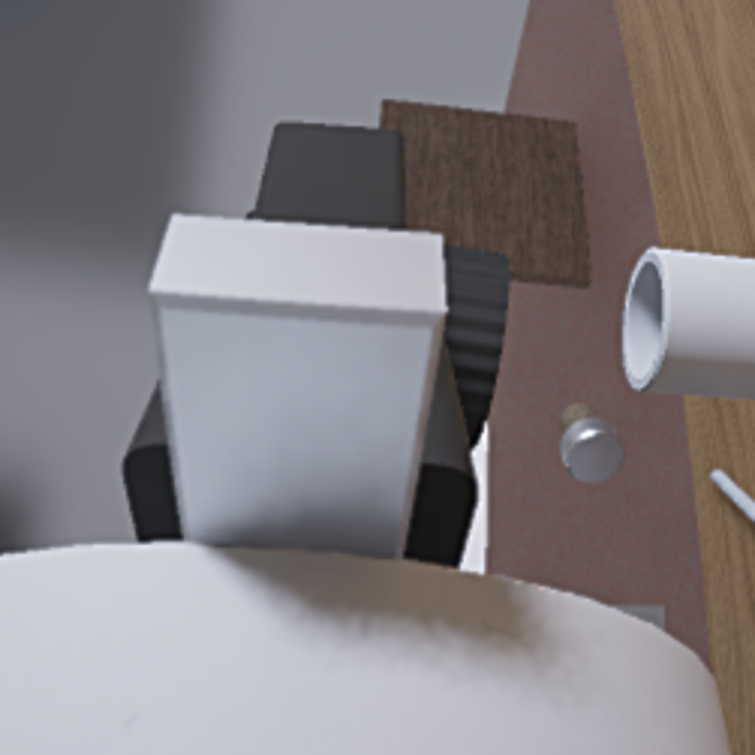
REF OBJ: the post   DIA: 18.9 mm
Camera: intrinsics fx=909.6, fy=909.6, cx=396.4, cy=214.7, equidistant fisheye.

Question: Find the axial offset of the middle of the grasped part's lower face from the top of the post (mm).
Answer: 20.8
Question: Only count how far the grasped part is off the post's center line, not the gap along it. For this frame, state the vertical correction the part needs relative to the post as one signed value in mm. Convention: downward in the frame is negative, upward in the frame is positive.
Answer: +5.8 mm
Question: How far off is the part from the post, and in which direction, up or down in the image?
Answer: 5.8 mm down
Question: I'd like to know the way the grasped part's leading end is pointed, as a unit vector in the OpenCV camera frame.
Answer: [0.99, 0.17, -0.01]
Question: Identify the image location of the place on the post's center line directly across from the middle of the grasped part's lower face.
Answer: (487,304)
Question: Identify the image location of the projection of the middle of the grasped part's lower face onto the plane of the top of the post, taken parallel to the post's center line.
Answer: (652,366)
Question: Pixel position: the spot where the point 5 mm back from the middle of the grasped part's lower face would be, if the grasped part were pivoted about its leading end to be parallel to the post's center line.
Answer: (448,348)
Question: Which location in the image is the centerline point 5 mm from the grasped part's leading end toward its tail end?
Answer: (448,345)
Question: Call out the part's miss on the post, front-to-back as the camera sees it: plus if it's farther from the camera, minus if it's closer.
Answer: -5.8 mm
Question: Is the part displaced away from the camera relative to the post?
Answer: No
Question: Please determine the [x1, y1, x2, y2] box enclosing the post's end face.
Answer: [622, 248, 667, 391]
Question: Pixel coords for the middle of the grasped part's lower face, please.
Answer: (489,352)
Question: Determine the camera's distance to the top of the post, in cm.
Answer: 12.0 cm
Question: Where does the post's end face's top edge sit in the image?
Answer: (649,248)
